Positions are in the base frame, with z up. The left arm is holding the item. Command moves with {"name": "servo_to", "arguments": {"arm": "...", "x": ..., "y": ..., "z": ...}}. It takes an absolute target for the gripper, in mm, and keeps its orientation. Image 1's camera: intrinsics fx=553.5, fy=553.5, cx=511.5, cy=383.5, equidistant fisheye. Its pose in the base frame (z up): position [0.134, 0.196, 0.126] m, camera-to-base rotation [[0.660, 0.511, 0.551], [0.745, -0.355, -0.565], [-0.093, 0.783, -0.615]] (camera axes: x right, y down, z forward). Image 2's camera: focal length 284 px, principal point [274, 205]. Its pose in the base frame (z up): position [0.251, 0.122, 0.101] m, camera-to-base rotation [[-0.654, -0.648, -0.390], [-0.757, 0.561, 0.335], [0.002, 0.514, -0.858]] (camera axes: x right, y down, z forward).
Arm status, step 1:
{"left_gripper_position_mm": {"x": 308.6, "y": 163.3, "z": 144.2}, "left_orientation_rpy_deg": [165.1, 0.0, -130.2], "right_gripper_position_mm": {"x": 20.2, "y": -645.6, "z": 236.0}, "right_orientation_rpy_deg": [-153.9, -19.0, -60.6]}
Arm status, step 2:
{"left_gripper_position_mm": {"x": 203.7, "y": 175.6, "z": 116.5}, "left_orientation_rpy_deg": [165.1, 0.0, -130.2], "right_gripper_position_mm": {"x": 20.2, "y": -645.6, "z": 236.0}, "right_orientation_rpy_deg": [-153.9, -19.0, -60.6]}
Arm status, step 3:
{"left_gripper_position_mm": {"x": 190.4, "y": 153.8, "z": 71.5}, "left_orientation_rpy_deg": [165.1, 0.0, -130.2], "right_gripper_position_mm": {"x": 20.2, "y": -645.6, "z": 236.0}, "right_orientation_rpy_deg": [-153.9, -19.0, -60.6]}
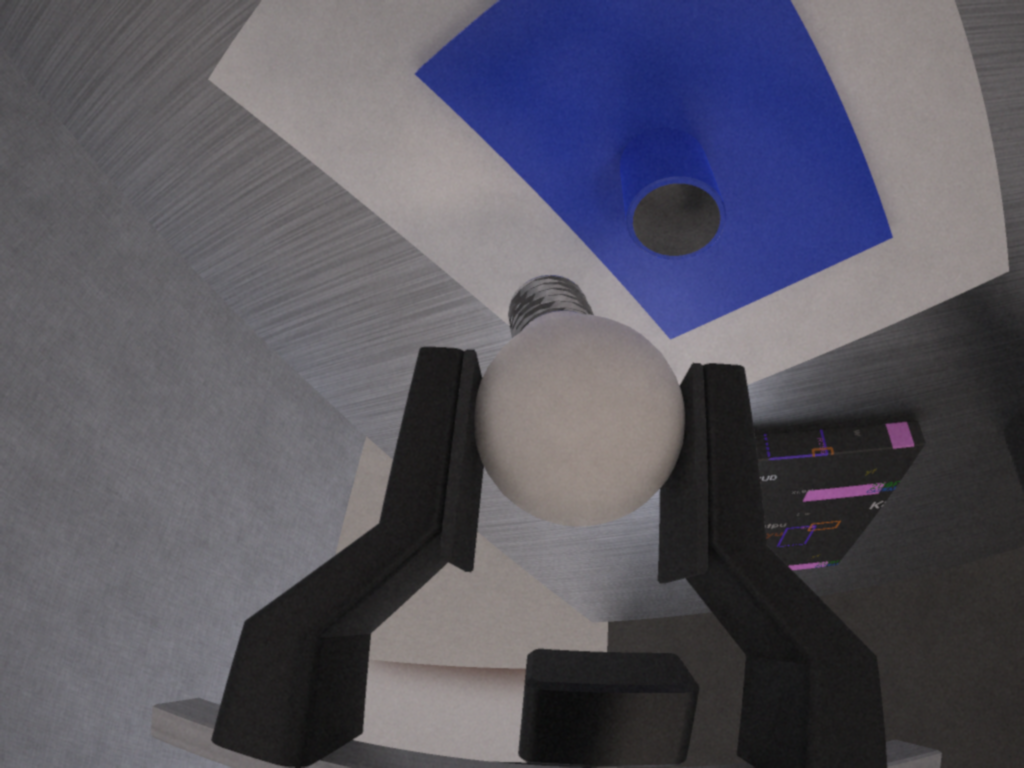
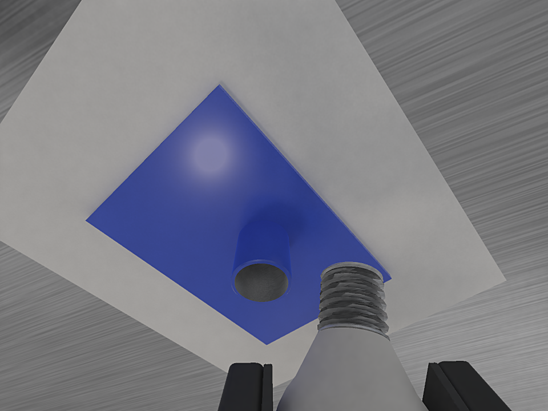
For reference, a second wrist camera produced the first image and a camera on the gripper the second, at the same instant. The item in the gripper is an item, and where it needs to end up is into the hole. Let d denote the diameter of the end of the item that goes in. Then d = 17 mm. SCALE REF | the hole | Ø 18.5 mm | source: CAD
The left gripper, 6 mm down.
{"name": "servo_to", "arguments": {"arm": "left", "x": 190.4, "y": 153.8, "z": 65.5}}
